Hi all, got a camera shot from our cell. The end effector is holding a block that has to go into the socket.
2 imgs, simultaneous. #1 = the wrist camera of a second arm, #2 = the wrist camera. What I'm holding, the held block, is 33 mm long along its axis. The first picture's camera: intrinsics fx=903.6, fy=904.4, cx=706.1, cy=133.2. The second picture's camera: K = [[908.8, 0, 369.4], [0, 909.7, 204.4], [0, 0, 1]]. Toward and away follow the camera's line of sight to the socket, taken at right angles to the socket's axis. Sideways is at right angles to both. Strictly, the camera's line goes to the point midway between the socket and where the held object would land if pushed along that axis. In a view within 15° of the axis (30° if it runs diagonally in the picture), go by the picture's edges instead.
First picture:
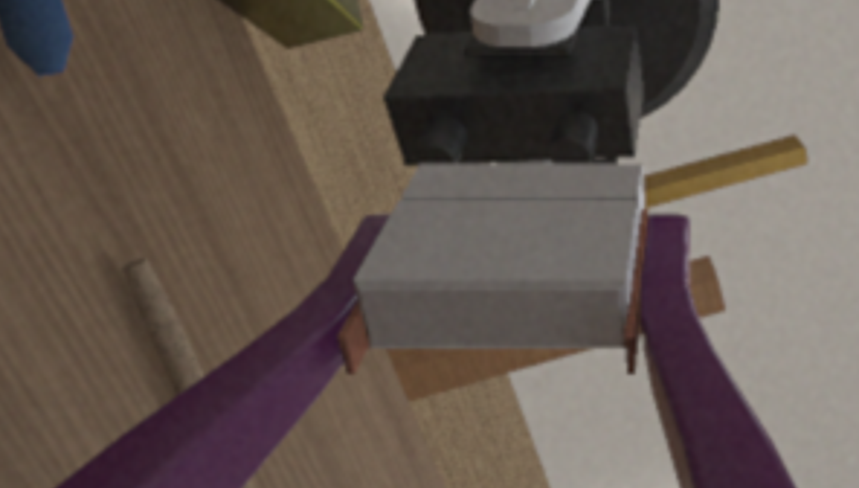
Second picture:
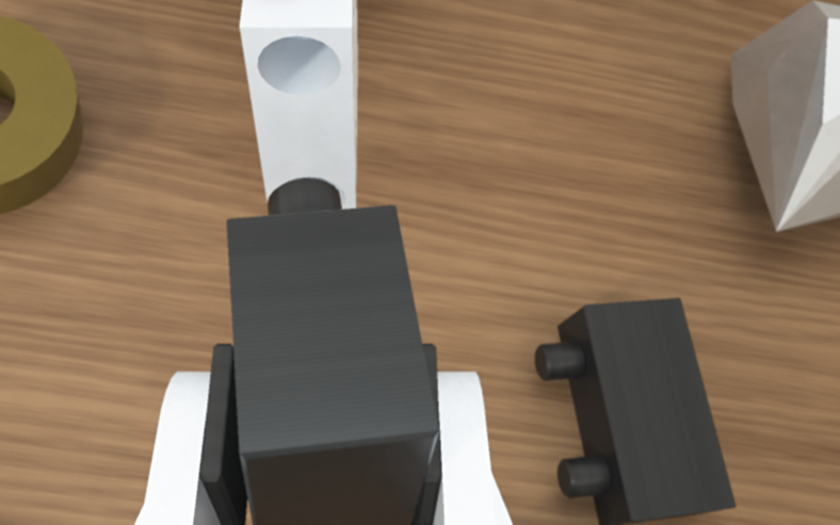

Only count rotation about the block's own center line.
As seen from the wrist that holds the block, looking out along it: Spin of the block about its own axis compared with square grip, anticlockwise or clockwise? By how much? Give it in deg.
clockwise, 3 deg
